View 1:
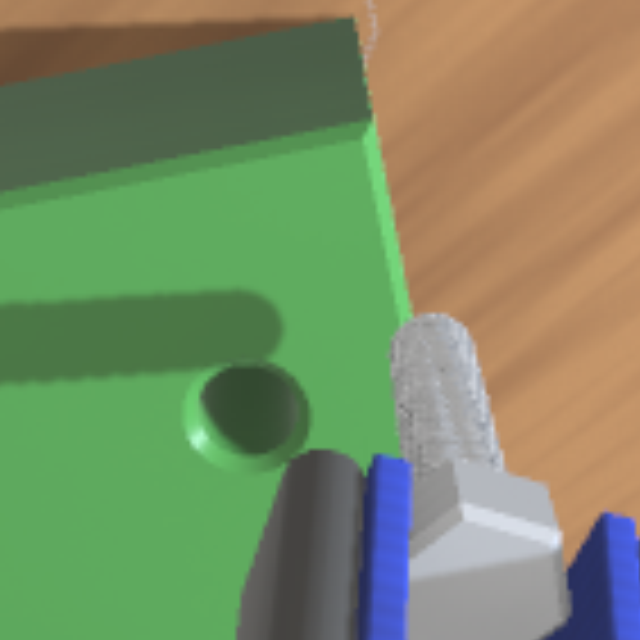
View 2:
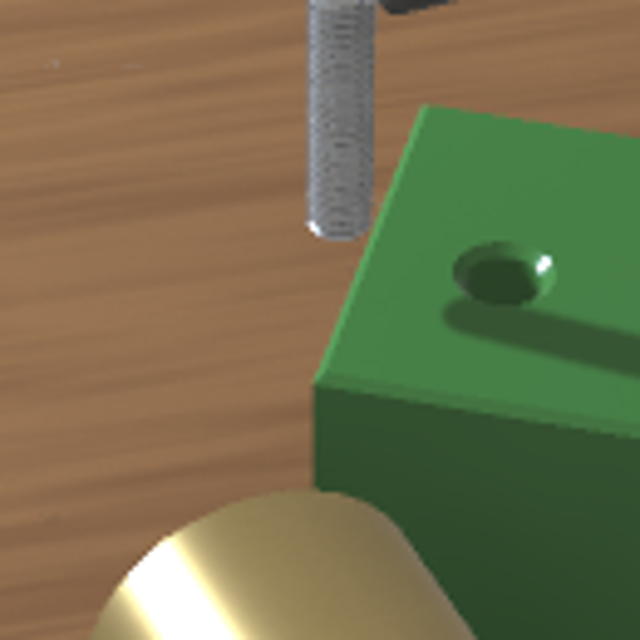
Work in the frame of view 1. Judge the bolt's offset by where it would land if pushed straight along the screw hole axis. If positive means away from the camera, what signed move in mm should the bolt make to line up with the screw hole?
+7 mm
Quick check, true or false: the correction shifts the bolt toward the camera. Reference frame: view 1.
False
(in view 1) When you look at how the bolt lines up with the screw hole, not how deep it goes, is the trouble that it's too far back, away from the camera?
No
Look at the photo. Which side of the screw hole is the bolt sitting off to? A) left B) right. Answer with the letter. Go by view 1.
B
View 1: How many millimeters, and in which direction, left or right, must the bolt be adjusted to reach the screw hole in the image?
13 mm, left
